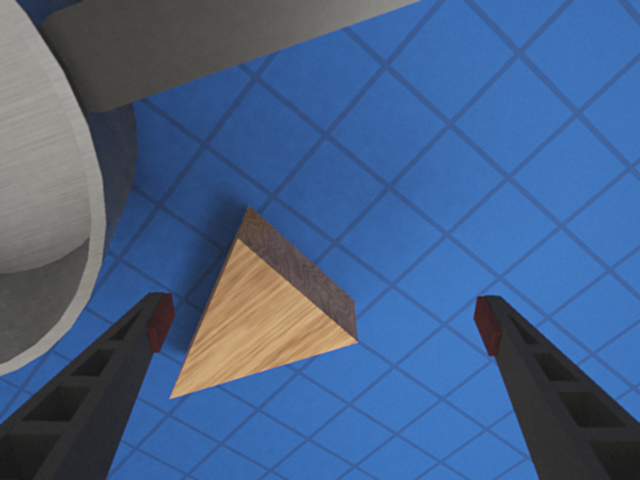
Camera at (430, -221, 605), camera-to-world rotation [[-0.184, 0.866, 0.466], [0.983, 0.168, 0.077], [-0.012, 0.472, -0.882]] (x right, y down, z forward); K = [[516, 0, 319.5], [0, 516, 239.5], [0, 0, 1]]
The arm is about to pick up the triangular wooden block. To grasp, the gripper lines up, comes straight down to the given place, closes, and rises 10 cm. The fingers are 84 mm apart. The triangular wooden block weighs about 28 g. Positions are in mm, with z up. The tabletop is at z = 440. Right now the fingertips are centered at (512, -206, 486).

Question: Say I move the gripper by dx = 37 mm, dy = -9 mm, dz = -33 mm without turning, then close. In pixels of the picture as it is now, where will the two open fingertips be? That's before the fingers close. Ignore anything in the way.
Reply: (167, 328) and (395, 330)

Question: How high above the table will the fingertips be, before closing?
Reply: 13 mm

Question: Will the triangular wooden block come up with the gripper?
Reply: Yes.
